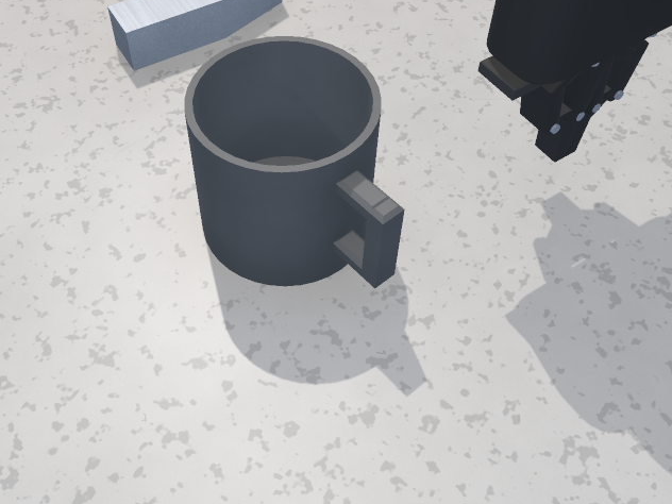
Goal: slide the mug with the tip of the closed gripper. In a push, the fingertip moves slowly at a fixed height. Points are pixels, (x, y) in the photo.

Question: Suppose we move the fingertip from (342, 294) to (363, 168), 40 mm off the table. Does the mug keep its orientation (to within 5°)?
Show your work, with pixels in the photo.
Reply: In the photo, it goes mostly up.
The center of mass is at (292, 180). Projected to the push's height, it's at (292, 169).
The push's line passes right of the center of mass.
Pushing up, right of the center of mass, turns it counterclockwise.
Answer: No
